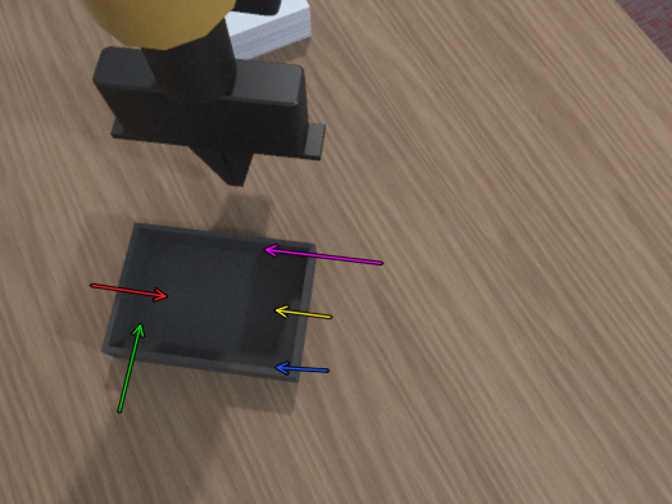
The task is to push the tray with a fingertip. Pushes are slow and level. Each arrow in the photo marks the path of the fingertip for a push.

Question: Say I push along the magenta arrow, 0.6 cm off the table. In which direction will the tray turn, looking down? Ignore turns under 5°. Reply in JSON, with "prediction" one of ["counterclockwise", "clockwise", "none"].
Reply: {"prediction": "counterclockwise"}
